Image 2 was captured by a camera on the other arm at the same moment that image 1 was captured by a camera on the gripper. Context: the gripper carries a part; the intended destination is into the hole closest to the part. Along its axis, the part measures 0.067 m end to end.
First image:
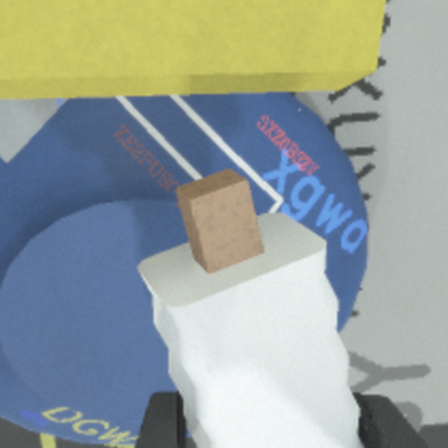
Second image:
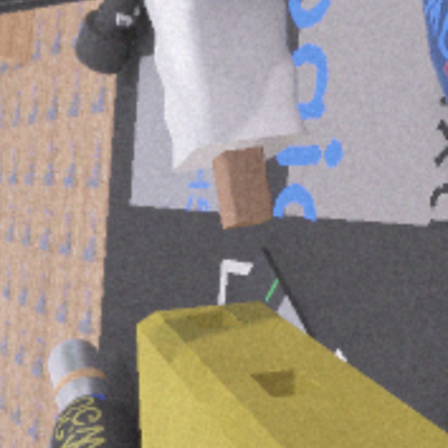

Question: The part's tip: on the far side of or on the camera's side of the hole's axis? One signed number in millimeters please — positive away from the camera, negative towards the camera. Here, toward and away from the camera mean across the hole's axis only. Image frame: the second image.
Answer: -0.6
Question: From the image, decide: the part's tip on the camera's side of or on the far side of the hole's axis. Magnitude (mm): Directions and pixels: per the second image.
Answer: 0.6 mm to the camera's side
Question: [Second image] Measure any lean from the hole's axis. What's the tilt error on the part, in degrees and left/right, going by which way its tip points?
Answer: 8° right
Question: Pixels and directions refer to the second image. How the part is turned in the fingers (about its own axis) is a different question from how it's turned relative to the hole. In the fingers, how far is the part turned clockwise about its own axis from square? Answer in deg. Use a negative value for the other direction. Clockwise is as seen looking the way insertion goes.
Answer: +19
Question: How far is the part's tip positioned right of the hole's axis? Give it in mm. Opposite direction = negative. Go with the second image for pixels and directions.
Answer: +4.5
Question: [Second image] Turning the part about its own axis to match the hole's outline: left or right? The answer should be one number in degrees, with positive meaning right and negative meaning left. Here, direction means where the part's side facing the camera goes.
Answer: +3
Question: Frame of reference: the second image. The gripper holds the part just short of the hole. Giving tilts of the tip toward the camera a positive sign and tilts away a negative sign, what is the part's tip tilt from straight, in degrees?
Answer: +14°
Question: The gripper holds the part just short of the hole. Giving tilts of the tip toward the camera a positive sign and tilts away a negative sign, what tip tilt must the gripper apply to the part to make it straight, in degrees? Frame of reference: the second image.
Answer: -14°
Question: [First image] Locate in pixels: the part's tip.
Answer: (210, 183)
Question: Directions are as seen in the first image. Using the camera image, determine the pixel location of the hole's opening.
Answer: (249, 77)
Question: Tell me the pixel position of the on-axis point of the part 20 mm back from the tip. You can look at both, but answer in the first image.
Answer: (248, 336)
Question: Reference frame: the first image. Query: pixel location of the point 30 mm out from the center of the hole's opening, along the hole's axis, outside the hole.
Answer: (229, 339)
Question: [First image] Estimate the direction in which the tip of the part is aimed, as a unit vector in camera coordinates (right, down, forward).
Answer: [-0.25, -0.90, -0.34]
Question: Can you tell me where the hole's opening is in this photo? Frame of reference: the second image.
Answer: (214, 319)
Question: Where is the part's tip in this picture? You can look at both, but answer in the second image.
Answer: (248, 223)
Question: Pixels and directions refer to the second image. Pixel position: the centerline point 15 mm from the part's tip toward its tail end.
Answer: (228, 106)
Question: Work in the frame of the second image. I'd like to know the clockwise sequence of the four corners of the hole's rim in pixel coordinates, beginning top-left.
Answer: (186, 314), (226, 309), (244, 324), (202, 329)
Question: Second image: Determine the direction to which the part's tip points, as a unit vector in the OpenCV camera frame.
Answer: [0.16, 0.99, -0.01]
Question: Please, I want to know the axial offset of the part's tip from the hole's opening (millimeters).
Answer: 12.6
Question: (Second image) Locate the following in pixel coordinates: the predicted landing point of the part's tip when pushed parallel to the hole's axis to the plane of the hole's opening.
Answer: (249, 319)
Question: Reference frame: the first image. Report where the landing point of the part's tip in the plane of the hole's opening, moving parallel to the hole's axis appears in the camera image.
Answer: (217, 69)
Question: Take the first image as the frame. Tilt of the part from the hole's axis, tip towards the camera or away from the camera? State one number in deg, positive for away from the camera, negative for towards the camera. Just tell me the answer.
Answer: -3
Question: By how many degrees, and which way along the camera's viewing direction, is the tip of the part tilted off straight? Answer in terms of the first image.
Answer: 3° toward the camera
